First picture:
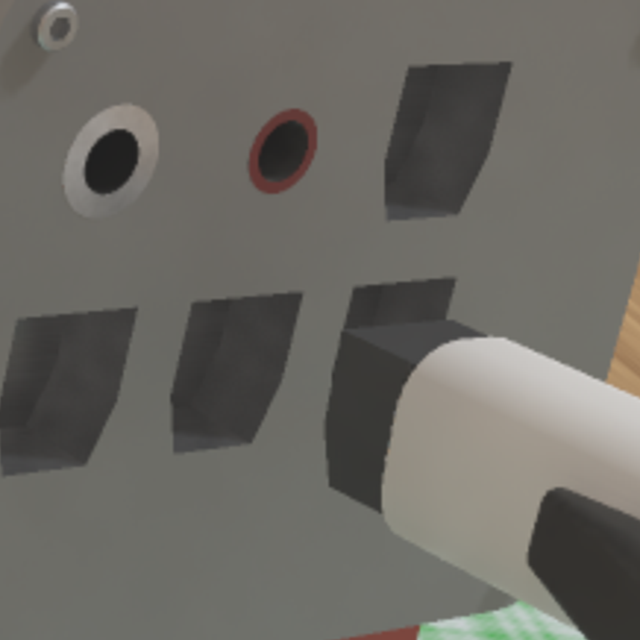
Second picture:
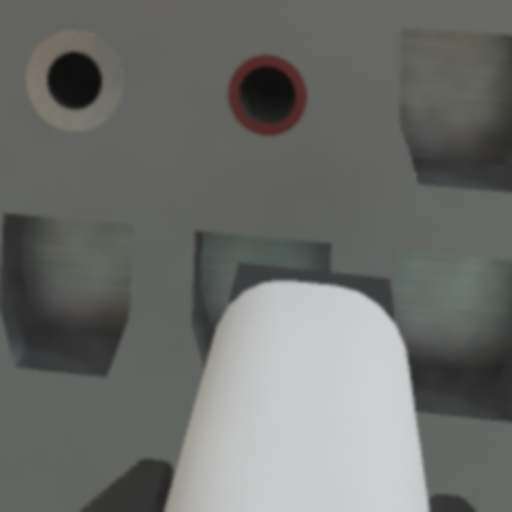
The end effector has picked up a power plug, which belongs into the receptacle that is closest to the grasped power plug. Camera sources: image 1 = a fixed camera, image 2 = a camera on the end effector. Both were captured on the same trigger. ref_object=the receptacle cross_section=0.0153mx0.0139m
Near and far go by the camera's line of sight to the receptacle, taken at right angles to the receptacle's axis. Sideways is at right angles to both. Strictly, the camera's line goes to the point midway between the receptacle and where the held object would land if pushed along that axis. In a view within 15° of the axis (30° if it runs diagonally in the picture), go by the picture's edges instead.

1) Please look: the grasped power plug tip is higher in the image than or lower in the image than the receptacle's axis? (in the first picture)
Higher
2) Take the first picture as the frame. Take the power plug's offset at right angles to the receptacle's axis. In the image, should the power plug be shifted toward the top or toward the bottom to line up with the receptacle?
Toward the bottom
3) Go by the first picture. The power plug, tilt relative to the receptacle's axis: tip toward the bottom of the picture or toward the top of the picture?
Down
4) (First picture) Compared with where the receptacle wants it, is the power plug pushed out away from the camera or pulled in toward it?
Pushed out
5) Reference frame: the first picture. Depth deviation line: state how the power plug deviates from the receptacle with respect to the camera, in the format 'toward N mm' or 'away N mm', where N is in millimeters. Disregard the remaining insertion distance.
away 3.4 mm
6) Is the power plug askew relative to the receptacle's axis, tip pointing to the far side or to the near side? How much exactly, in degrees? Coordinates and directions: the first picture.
Far side, 3 degrees
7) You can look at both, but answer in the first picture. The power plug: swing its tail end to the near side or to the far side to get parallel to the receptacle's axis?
Far side
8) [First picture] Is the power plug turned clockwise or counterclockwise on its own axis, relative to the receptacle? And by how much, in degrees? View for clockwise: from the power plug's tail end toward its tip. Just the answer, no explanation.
0 degrees
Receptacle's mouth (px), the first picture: (230, 373)
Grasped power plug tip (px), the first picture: (380, 402)
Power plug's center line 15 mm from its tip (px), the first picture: (501, 461)
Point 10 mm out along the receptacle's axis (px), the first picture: (304, 418)
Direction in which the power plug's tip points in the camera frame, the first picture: [-0.54, -0.30, 0.78]
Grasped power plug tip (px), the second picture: (311, 359)
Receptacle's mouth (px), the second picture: (260, 315)
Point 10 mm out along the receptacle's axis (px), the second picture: (254, 364)
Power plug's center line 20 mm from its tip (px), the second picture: (303, 474)
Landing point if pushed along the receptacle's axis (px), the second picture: (312, 292)
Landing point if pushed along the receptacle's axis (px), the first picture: (277, 342)
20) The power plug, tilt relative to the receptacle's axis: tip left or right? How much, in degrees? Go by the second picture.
Right, 1 degree
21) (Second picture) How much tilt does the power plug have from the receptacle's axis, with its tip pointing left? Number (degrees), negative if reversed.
-1
